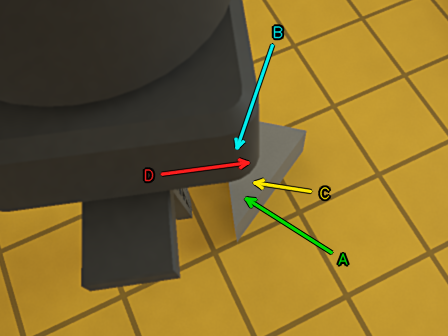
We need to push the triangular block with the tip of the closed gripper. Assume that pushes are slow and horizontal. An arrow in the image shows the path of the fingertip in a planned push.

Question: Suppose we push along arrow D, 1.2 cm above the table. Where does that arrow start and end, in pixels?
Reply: From (162, 174) to (247, 162)

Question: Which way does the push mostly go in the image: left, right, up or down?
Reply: right

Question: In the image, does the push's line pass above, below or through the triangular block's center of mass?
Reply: Through it

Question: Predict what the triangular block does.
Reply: It slides along with almost no turn.
